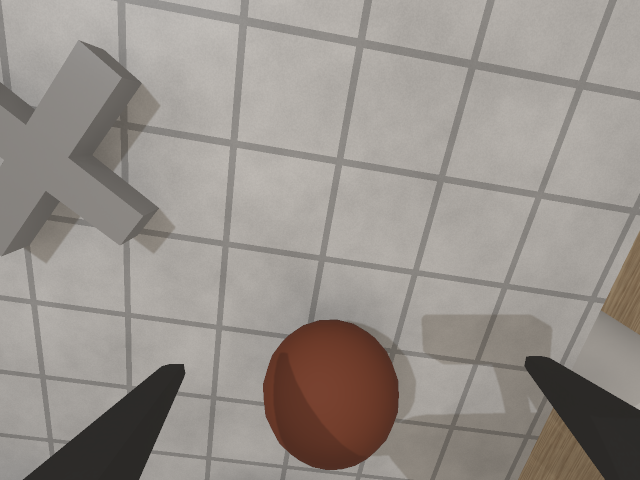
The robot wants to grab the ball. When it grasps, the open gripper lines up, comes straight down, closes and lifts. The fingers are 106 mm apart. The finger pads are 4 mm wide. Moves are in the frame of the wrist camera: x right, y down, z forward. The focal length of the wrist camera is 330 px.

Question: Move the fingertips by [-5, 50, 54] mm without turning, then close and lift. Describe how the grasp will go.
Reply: It slips out of the fingers as they lift.

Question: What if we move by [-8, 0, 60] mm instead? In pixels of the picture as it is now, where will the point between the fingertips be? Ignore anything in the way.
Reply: [325, 318]

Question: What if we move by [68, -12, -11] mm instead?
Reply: [605, 336]

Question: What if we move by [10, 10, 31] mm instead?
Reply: [371, 361]

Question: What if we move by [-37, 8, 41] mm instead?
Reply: [259, 347]
